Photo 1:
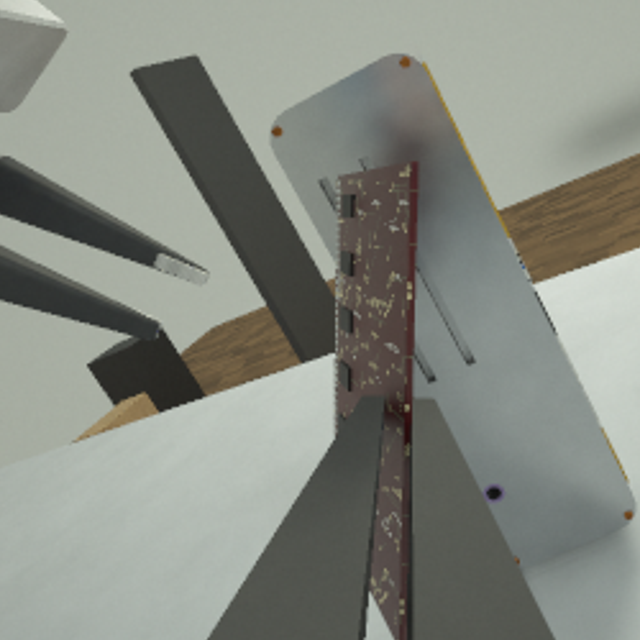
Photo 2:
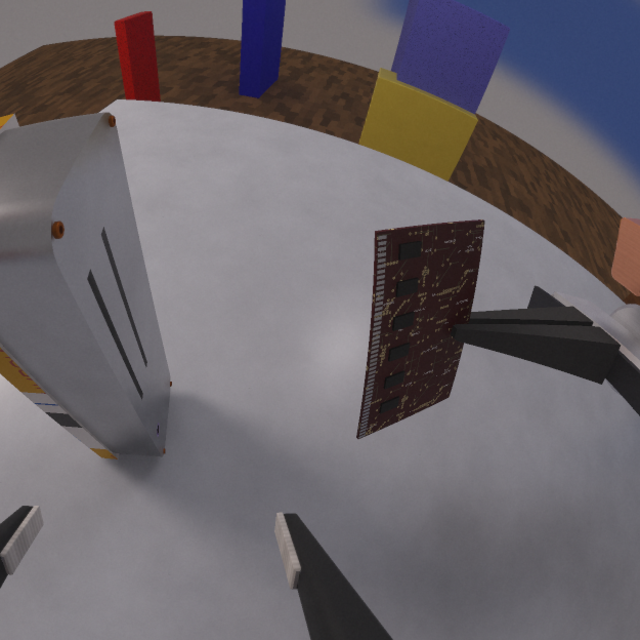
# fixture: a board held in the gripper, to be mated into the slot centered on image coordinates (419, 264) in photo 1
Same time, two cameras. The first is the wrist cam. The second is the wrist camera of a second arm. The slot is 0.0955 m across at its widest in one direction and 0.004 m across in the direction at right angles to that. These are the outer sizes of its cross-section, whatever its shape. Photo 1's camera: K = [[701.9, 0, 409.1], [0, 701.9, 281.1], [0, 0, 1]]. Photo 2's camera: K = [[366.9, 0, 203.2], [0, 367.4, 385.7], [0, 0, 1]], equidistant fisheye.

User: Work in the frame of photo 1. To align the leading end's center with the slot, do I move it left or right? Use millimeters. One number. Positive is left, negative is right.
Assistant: -21.2
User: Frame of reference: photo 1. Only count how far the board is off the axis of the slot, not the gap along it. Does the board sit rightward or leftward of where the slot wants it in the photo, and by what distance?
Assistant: Leftward, 21.2 mm
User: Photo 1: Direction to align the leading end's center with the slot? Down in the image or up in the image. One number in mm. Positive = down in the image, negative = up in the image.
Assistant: 0.8
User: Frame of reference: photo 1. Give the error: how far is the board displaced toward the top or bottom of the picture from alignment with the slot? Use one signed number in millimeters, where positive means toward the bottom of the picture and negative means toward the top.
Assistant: -0.8 mm
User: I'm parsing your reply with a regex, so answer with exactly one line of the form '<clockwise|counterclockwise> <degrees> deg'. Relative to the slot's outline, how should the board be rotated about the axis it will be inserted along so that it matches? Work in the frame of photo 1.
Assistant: counterclockwise 30 deg
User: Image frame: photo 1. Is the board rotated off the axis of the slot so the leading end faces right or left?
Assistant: Left
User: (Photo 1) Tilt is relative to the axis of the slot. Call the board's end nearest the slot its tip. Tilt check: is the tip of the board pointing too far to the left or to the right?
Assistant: left
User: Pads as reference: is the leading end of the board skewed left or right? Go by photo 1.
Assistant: Left
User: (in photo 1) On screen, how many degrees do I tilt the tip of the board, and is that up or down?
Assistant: 10°, up
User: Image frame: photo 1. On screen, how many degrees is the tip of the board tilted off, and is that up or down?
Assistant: 10°, down
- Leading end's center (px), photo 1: [337, 349]
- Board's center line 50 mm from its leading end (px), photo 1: [390, 396]
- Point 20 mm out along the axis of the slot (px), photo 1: [419, 278]
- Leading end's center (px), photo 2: [368, 353]
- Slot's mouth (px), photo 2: [129, 314]
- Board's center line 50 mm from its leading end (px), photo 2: [452, 324]
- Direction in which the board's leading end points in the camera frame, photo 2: [-0.95, 0.30, -0.12]
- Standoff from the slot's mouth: 94.2 mm
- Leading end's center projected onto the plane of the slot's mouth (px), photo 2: [116, 340]
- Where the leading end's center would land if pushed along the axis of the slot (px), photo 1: [366, 262]
